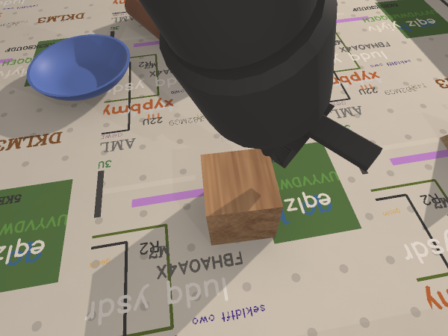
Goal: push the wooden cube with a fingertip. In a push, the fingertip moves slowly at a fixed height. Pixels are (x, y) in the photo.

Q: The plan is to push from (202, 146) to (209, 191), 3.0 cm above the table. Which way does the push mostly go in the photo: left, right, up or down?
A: down

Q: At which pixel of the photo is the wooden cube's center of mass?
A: (239, 197)

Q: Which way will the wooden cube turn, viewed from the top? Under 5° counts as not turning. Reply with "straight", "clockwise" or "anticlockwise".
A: anticlockwise
